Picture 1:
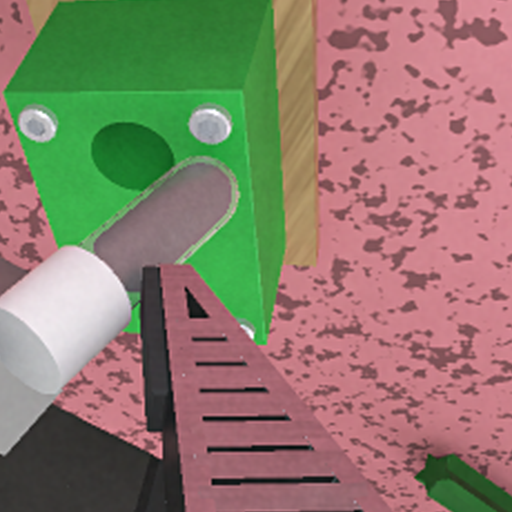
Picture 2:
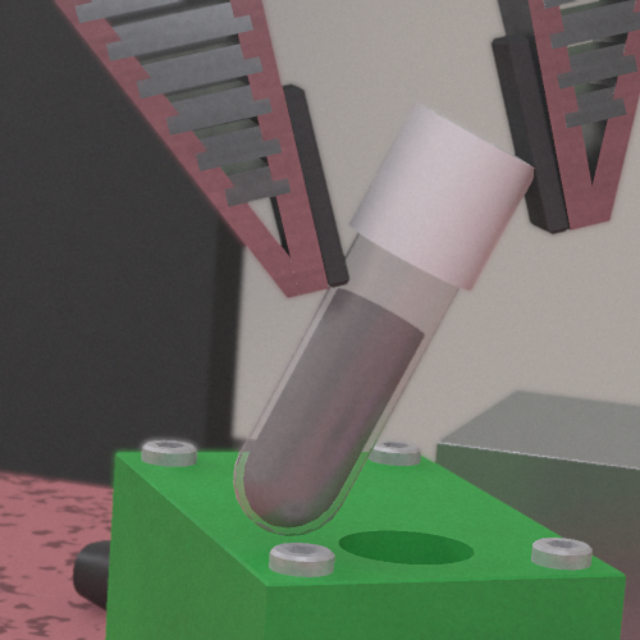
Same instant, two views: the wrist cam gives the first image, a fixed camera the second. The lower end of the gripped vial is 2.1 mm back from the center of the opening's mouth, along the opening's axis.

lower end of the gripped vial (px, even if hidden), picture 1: [221, 176]
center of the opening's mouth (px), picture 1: [132, 157]
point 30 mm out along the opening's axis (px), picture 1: [81, 283]
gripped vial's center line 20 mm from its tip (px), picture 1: [148, 239]
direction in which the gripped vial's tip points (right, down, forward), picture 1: [0.63, -0.58, 0.52]
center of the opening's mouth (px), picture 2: [406, 547]
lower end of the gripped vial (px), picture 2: [264, 527]
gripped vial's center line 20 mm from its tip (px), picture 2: [350, 368]
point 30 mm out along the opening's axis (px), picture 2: [427, 282]
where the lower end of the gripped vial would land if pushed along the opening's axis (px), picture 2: [263, 545]
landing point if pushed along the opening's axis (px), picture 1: [223, 168]
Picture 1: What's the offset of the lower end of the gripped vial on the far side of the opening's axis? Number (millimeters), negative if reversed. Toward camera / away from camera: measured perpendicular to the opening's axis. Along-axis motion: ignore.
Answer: -4.6
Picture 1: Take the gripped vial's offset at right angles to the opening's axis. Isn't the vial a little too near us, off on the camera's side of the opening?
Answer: Yes
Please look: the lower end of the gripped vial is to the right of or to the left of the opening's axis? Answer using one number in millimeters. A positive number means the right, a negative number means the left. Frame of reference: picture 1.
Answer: 15.5
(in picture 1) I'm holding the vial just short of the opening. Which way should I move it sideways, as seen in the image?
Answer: Left.
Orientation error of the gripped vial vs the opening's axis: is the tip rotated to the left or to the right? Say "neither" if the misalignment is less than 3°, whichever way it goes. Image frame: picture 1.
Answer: right
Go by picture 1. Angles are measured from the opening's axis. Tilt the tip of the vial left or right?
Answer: Left
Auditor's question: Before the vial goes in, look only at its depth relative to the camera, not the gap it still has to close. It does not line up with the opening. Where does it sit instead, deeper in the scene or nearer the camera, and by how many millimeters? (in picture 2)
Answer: Nearer the camera, 3.8 mm
